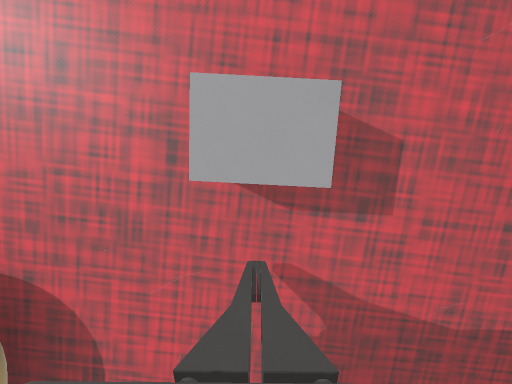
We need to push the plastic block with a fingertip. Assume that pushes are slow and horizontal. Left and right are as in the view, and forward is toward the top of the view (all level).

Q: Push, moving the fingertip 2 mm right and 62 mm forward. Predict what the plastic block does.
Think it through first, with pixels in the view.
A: The push goes from (256, 264) to (260, 145).
In the view, it goes mostly up.
The center of mass is at (261, 134).
The push's line passes through the center of mass.
Pushing up, through the center of mass, slides it with almost no turn.
Answer: It slides along with almost no turn.
